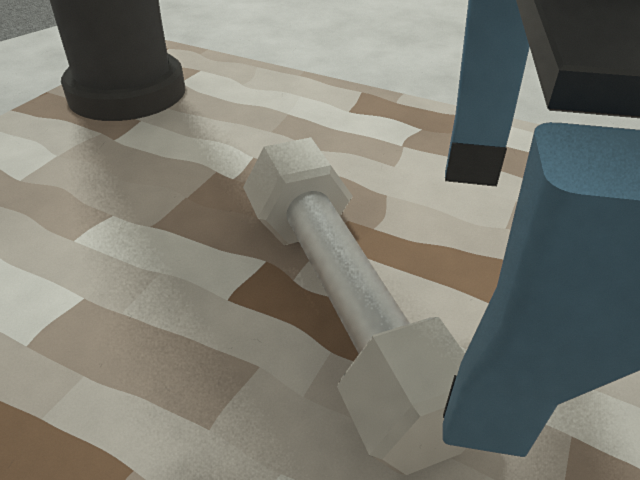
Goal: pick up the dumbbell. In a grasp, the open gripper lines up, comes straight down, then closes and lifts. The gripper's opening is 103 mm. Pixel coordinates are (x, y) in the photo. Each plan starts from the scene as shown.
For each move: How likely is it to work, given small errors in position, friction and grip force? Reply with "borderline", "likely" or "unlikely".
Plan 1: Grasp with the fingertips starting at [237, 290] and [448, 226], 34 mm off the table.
unlikely
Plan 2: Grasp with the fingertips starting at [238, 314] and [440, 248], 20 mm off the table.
likely
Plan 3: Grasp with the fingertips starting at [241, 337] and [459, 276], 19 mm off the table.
likely
